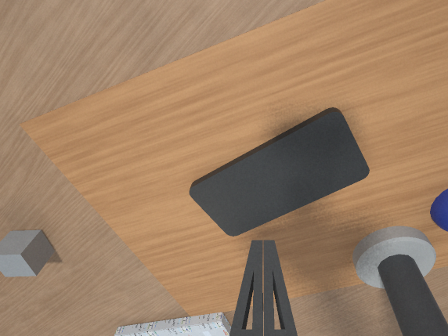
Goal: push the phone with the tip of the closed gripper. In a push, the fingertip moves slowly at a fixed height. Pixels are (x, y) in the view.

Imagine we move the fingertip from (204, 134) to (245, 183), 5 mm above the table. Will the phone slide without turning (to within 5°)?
No.
